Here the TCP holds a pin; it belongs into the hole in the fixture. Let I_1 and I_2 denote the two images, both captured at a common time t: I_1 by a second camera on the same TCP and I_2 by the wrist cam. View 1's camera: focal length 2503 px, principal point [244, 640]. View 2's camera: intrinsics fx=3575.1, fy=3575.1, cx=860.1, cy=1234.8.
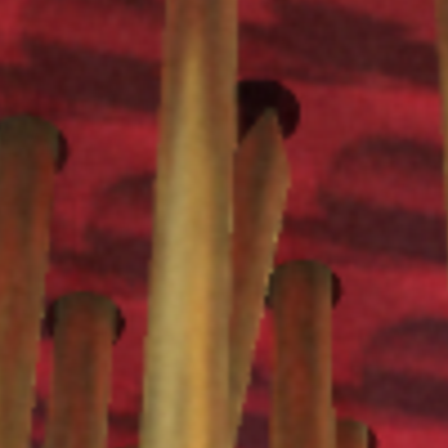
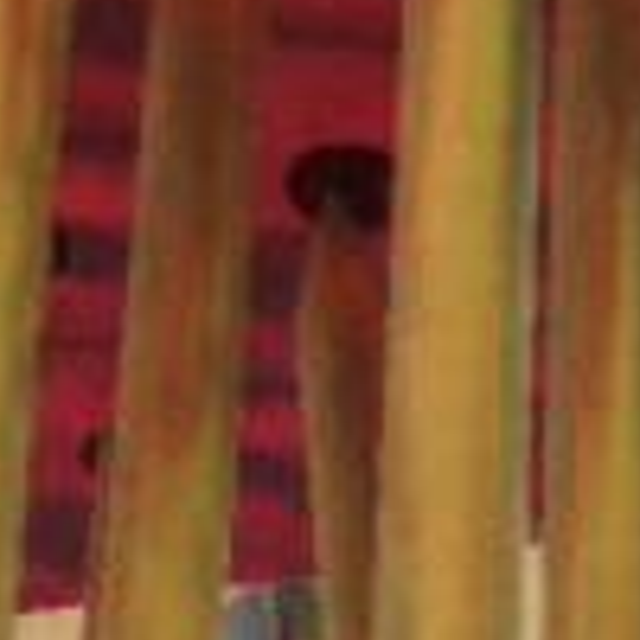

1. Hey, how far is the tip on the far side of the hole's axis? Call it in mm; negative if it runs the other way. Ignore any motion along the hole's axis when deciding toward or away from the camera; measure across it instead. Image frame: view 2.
0.4

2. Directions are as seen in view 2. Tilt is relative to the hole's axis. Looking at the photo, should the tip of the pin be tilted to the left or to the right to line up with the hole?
To the right.

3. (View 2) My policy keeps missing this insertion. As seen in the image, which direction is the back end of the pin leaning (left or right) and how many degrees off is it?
Right, 7 degrees
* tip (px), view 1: [270, 111]
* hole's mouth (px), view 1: [257, 113]
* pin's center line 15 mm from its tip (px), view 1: [234, 274]
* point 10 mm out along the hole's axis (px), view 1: [255, 220]
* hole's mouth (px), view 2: [353, 189]
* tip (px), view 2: [332, 198]
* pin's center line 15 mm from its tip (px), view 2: [365, 513]
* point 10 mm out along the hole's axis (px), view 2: [341, 399]
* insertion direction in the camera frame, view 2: [-0.01, -0.91, 0.40]
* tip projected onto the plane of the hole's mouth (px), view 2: [332, 194]
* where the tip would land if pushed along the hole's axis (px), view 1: [270, 109]
